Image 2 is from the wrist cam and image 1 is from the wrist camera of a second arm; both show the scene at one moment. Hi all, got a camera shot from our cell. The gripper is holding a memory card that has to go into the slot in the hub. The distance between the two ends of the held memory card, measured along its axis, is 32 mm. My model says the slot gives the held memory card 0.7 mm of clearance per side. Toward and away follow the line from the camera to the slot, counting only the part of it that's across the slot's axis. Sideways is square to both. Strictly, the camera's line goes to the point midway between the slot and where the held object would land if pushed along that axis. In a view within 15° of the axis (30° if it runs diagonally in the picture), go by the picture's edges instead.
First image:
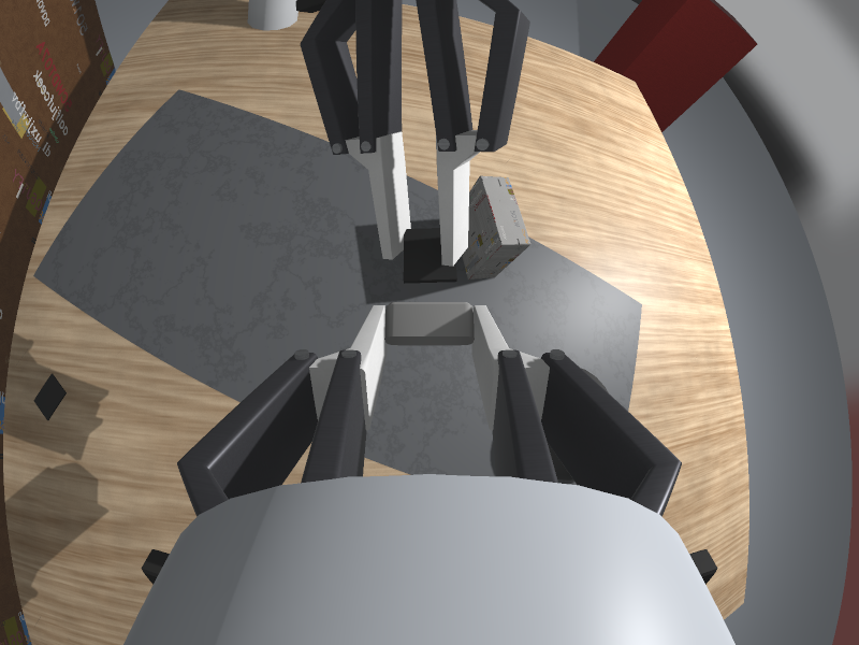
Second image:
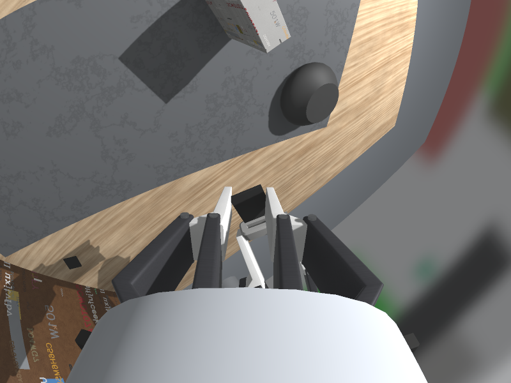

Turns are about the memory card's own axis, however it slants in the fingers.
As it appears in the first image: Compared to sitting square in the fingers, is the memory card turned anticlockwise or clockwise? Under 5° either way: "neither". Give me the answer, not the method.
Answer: Clockwise
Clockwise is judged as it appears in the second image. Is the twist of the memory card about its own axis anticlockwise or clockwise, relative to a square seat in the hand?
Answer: Anticlockwise
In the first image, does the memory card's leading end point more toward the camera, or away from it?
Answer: Toward
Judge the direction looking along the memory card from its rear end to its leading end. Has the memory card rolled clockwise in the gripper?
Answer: No
